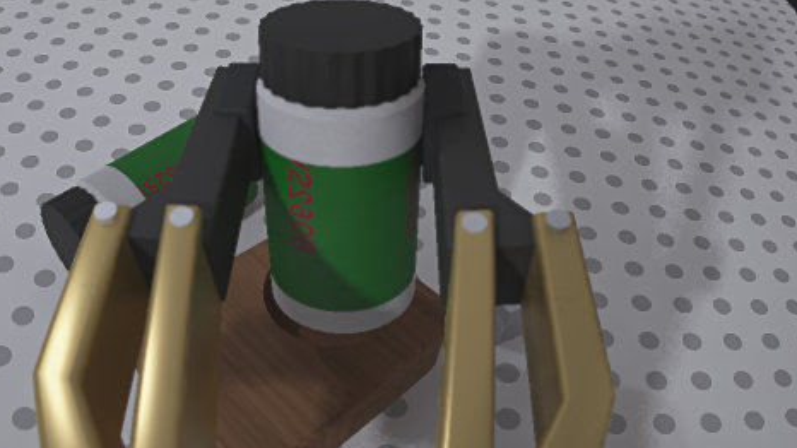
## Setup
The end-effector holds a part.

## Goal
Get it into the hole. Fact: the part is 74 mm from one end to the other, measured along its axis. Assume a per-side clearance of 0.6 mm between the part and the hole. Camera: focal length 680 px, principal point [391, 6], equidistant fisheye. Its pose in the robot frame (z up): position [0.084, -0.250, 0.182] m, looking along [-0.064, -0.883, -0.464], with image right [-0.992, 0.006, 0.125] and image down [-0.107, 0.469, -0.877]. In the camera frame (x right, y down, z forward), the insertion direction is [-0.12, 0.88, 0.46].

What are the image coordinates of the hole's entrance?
[329, 292]

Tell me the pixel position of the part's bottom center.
[343, 289]

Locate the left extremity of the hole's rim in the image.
[263, 283]

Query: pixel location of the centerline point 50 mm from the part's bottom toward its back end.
[340, 124]

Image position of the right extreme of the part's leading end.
[406, 291]

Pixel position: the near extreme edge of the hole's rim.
[322, 345]

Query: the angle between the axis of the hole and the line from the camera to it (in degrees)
37.8°

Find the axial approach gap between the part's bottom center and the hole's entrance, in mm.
15 mm

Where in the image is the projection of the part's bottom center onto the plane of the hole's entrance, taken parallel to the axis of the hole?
[339, 322]

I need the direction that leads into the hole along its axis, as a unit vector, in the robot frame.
[0.00, 0.00, -1.00]

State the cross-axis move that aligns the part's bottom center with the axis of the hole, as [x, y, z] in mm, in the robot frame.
[3.4, -10.5, 0.0]

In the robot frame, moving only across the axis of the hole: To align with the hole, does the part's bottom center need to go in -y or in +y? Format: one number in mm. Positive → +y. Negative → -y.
-10

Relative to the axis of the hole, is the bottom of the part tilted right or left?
Right

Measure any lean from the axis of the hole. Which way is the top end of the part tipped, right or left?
It's tipped left.

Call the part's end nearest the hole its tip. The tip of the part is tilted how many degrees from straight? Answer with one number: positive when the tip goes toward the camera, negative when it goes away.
+10.1°

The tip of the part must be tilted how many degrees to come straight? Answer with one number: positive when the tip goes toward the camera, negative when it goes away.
-10.1°

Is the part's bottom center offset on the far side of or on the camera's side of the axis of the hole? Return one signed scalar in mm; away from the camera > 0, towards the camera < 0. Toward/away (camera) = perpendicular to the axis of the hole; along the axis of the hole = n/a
-10

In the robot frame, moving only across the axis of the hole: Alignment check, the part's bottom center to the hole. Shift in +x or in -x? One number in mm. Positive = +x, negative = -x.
3
